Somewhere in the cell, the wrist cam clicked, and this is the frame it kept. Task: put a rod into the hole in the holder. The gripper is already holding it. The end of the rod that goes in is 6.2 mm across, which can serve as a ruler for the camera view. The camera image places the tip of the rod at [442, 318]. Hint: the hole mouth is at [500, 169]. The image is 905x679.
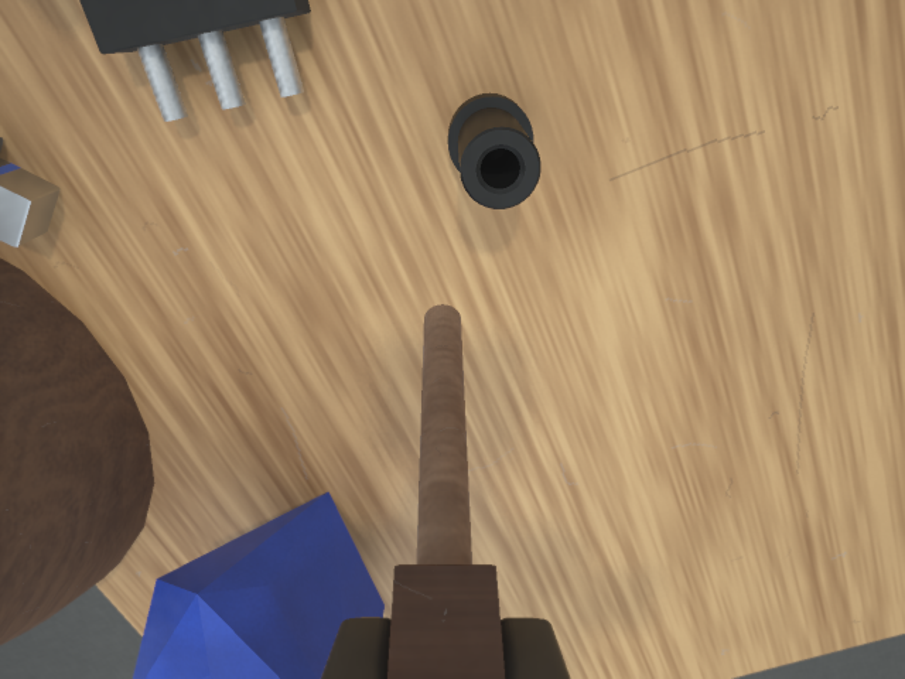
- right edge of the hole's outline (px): [520, 167]
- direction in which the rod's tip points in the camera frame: [-0.02, -0.61, 0.79]
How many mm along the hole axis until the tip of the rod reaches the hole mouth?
Unclear when looking along the axis: roughly 1 to 13 mm. A side view would settle it.
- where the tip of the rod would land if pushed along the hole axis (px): [442, 302]
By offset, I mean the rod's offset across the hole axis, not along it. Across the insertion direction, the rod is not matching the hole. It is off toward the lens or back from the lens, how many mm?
Back from the lens, 22.2 mm.
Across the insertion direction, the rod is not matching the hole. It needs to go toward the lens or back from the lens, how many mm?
Toward the lens, 22.2 mm.
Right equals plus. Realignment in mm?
11.9 mm
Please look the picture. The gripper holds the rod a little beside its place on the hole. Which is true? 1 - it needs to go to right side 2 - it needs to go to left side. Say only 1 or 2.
1
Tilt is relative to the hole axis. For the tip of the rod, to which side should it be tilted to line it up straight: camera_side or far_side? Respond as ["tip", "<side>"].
["tip", "far_side"]
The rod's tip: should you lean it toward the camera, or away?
away
